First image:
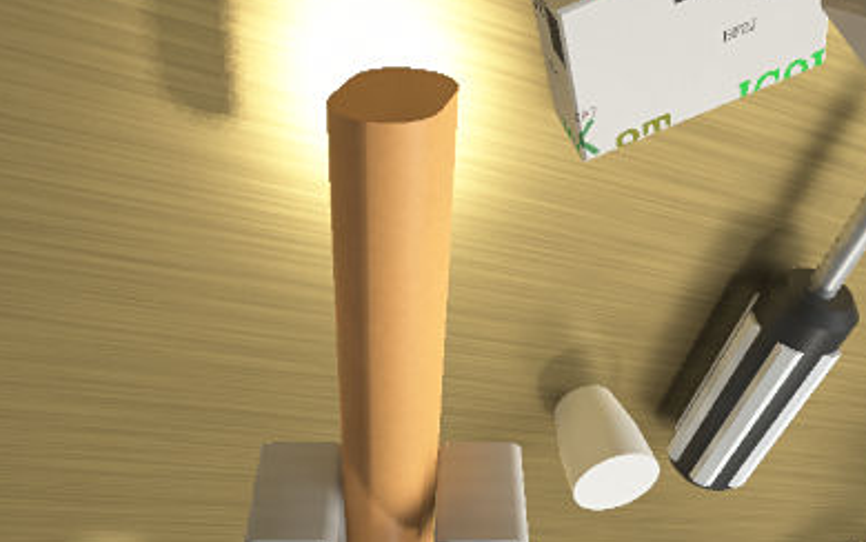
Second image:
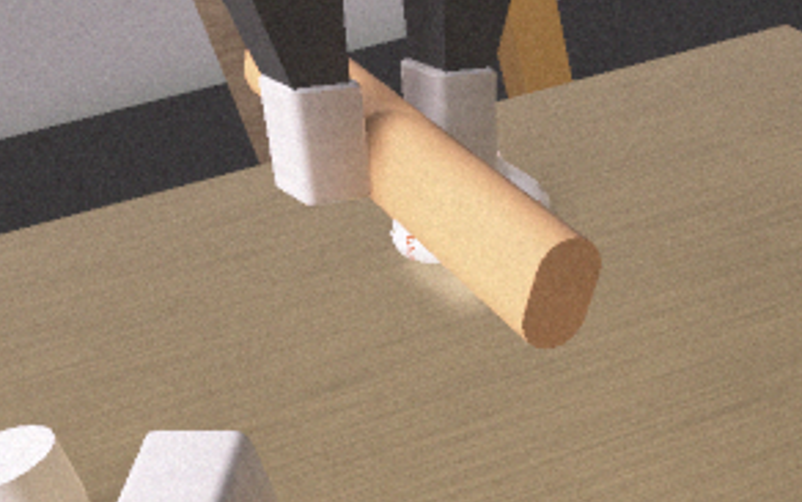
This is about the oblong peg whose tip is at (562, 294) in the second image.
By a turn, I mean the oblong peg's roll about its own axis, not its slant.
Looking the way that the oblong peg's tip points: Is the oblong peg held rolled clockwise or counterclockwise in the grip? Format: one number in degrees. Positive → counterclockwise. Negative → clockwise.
+15.1

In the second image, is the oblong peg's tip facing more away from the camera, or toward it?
toward

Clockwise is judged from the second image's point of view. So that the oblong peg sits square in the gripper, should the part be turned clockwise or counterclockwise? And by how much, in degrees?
15.1° counterclockwise
